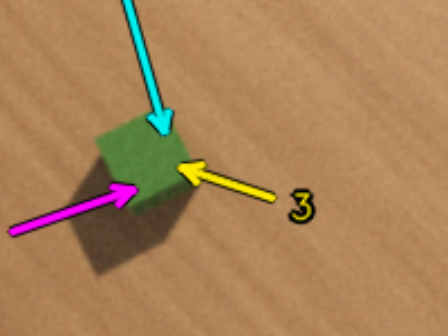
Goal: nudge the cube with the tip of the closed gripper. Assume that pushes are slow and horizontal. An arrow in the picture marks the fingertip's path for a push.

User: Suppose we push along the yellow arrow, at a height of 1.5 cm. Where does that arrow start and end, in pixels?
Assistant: From [272, 197] to [182, 168]

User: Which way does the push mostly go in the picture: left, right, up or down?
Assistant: left

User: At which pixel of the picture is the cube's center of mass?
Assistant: [148, 161]

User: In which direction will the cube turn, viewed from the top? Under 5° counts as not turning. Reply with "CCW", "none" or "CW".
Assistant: none
